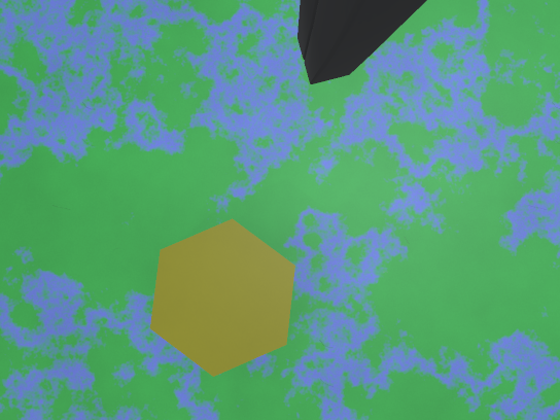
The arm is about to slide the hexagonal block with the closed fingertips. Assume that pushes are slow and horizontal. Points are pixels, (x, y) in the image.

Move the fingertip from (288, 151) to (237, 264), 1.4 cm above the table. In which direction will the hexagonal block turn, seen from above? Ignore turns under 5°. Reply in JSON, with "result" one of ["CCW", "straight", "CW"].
{"result": "straight"}

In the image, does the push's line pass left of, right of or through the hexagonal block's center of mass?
Through it

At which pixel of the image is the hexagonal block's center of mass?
(224, 295)

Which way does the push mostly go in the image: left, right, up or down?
down
